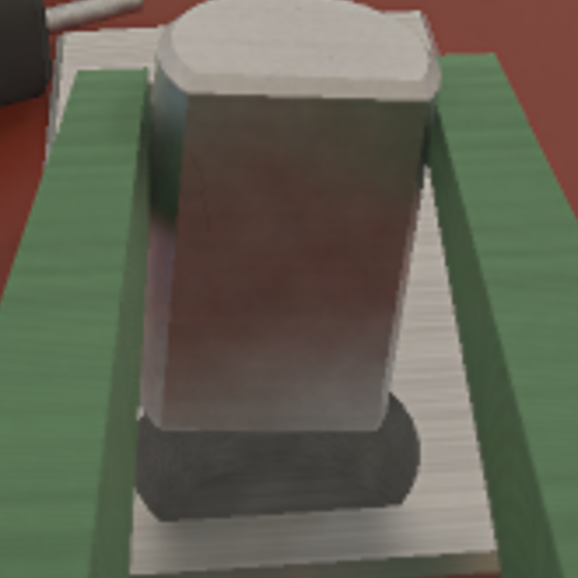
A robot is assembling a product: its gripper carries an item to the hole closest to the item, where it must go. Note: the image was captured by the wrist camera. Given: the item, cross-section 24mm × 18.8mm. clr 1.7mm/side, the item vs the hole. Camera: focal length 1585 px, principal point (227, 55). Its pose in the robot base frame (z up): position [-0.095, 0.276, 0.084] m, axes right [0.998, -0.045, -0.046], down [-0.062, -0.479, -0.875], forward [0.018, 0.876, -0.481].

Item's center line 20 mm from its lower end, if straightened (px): (251, 216)
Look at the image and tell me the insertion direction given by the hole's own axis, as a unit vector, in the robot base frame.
[0.00, 0.00, -1.00]
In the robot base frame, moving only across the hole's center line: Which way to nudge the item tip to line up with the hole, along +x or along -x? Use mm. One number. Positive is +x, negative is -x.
1.0
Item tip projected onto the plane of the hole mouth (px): (261, 427)
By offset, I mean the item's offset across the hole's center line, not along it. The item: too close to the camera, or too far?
Too far
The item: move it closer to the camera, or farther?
Closer
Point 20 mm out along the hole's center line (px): (266, 275)
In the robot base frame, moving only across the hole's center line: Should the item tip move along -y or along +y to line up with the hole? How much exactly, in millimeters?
2.9 mm -y
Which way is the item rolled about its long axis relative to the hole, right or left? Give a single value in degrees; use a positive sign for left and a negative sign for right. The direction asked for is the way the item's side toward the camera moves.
-2
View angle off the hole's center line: 47°
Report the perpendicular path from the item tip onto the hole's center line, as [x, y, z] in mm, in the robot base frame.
[1.0, -2.9, 0.0]
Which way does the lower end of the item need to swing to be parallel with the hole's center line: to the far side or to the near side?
Far side
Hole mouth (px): (274, 447)
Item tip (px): (259, 392)
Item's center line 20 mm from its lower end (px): (280, 212)
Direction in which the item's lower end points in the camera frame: [-0.08, 0.89, 0.45]
